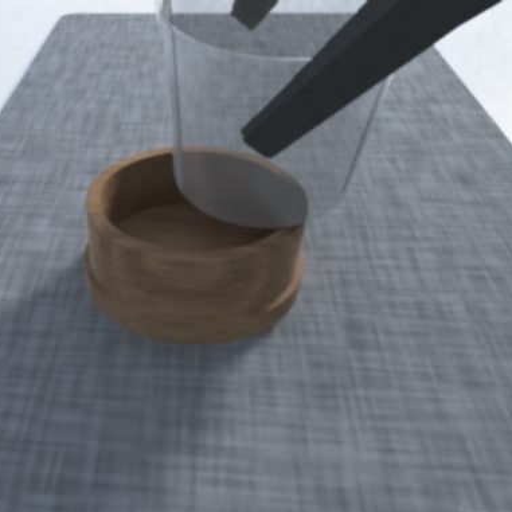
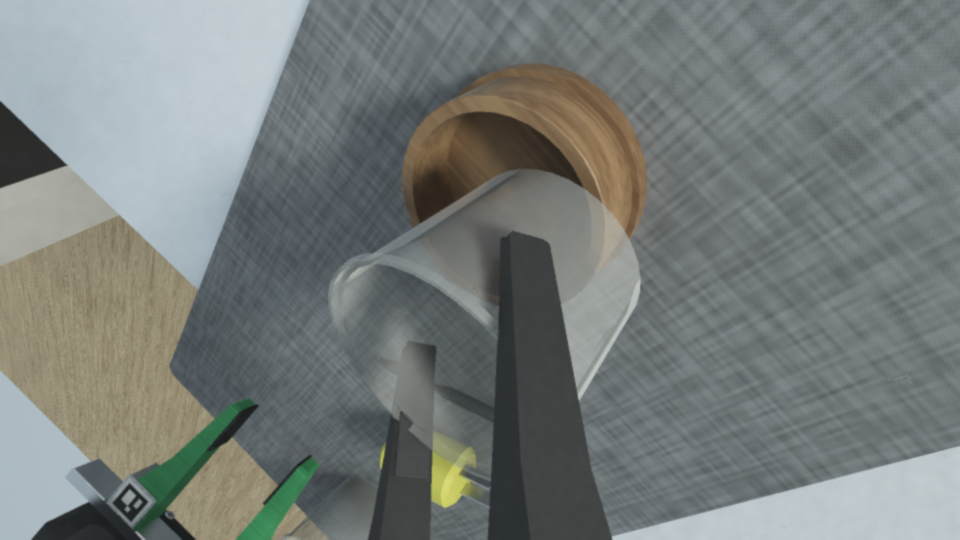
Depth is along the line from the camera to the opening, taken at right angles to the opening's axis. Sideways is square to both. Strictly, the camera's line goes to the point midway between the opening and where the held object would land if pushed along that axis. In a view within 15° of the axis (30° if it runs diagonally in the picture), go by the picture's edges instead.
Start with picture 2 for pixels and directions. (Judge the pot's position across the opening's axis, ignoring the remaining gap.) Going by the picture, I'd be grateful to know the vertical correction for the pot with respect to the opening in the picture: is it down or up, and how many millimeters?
Up, 18.8 mm

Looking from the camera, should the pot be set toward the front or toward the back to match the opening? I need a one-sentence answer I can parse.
It should be set toward the back.

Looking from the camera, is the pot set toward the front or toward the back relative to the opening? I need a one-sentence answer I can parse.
It is set toward the front.

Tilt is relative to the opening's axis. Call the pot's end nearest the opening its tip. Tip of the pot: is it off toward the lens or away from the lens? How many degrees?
Toward the lens, 9°

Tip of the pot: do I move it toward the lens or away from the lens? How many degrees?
Away from the lens, 9°

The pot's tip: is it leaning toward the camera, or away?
toward
